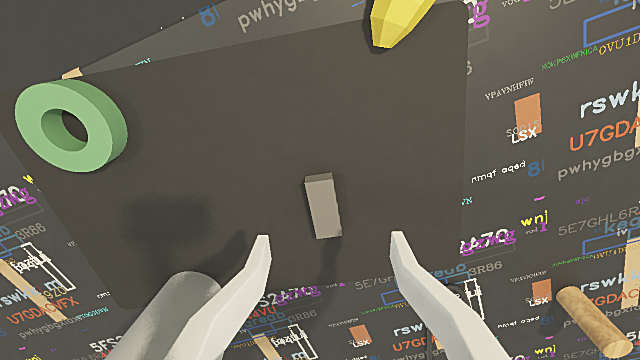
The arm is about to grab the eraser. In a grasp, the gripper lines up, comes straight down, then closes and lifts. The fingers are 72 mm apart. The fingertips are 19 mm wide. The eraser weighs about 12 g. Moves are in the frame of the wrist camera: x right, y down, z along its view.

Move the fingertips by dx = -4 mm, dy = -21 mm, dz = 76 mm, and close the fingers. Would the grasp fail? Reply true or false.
false
